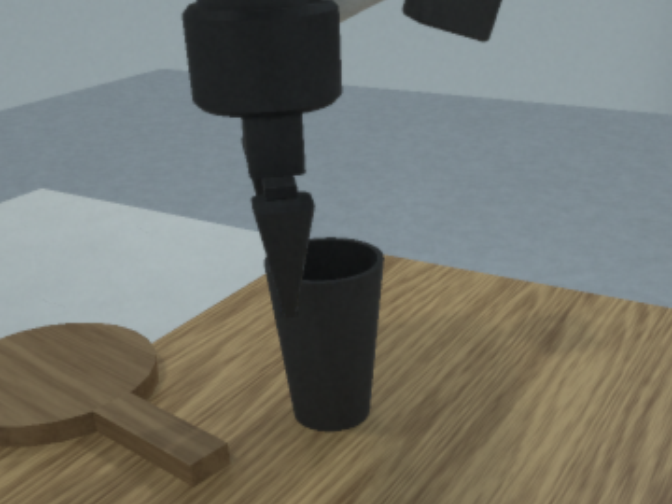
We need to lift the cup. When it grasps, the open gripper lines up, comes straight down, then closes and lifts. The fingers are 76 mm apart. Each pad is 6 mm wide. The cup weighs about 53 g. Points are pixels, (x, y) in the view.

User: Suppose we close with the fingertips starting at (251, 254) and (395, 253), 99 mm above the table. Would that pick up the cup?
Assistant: No.
